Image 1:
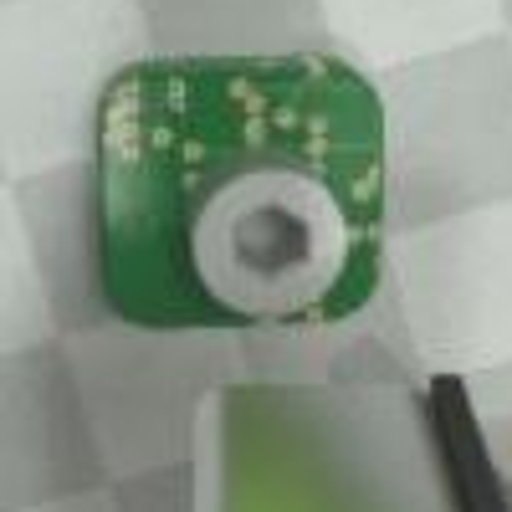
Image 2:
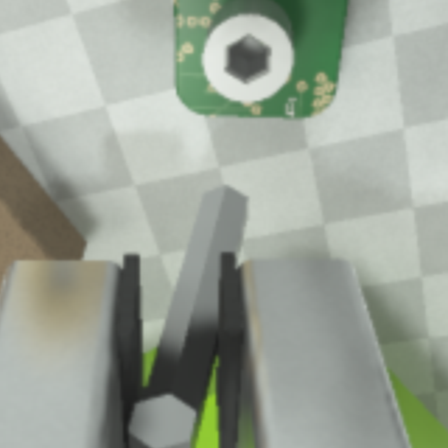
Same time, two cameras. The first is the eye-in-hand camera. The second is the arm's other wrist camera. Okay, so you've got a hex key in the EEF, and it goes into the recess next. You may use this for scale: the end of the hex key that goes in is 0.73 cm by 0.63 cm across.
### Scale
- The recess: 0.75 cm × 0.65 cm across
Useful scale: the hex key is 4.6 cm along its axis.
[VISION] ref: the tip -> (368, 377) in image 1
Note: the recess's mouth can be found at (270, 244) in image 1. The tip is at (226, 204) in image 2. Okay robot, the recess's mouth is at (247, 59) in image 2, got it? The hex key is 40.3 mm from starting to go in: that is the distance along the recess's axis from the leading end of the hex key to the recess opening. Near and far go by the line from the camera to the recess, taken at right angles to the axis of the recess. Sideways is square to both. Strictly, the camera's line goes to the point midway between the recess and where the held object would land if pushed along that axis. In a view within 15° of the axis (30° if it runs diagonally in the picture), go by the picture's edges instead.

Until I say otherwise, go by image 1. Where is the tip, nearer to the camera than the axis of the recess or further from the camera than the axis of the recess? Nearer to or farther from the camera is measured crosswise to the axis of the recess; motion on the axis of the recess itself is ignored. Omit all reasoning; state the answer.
nearer

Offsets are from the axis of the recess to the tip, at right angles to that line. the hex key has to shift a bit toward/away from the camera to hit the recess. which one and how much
away, 3.0 mm

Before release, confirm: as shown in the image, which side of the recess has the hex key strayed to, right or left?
Right

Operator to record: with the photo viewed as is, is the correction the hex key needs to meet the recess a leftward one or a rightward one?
Leftward

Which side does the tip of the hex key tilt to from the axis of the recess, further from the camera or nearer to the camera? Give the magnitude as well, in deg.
Unclear from this view: somewhere between 10 deg nearer and 29 deg further. A closer look or another angle would help.
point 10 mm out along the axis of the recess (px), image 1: (285, 279)
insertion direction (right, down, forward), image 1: [-0.10, -0.21, 0.97]
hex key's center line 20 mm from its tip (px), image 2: (201, 300)
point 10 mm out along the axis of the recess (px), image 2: (245, 84)
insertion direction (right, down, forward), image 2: [0.10, -0.66, 0.74]
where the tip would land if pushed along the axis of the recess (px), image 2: (237, 81)
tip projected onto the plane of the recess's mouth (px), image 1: (287, 206)

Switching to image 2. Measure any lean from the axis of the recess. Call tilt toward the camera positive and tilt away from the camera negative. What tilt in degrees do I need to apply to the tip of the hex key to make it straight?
-4°
